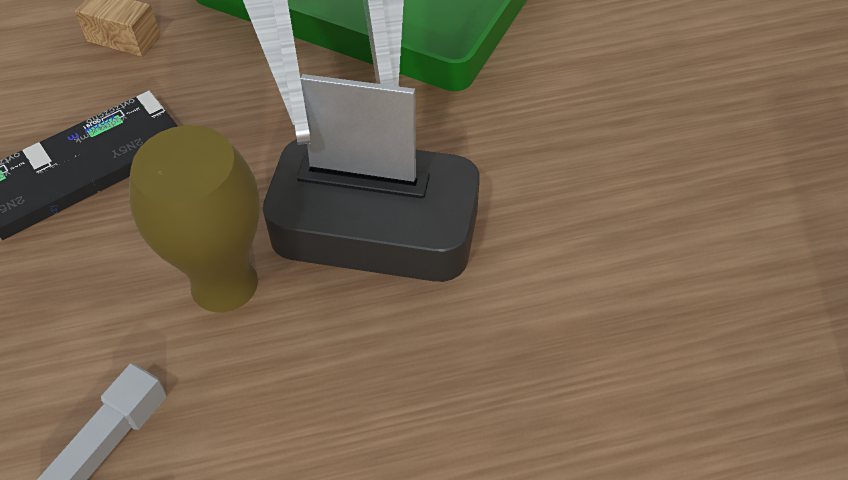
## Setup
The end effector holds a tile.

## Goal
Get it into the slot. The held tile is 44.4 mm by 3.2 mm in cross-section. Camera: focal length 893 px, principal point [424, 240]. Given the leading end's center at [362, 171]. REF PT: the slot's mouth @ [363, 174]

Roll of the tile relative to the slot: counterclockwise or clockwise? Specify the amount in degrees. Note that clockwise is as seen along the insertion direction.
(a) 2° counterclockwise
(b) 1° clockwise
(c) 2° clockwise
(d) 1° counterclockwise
c
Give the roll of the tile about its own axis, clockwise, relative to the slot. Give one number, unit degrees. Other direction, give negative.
2
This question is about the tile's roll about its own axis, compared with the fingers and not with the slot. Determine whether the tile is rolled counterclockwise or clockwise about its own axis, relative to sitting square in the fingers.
clockwise
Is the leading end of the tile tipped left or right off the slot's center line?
left
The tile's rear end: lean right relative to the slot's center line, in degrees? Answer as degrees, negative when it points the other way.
2
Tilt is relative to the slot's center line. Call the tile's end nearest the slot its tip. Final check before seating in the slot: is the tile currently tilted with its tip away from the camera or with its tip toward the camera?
It is tilted with its tip 10° toward the camera.
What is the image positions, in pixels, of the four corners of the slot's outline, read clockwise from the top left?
[311, 163], [417, 178], [415, 186], [308, 171]
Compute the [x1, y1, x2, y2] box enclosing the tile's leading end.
[309, 161, 415, 181]
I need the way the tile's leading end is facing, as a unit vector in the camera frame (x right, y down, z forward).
[0.00, 0.72, 0.69]
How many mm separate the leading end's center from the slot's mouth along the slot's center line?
2.5 mm
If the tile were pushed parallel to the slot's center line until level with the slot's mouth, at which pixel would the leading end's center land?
[362, 175]
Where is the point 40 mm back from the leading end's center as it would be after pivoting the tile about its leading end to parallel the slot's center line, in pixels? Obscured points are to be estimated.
[355, 102]
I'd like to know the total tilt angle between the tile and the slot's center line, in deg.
10°
